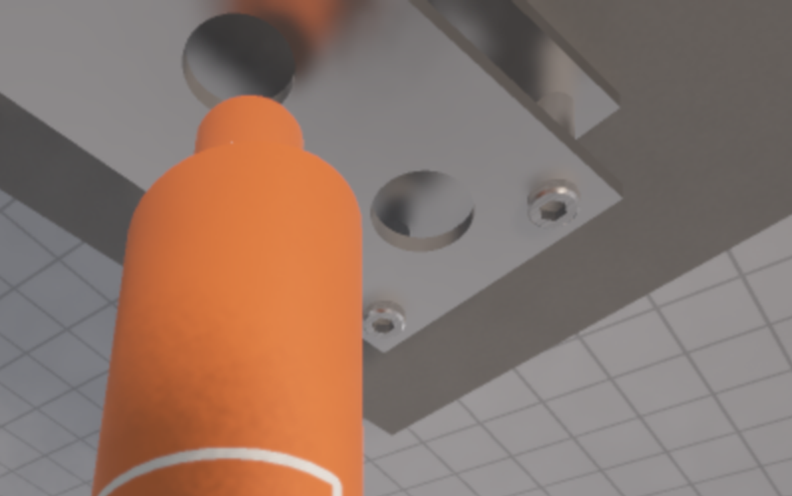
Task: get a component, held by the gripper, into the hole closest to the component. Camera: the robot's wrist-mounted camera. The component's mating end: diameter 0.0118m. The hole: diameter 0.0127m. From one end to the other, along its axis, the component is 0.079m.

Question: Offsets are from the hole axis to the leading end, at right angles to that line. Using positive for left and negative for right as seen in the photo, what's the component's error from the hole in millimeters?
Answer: -3 mm

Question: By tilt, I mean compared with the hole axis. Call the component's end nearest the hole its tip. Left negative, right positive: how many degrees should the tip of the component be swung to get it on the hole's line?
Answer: 5°

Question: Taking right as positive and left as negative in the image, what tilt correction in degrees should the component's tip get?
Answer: 5°

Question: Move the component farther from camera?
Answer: No
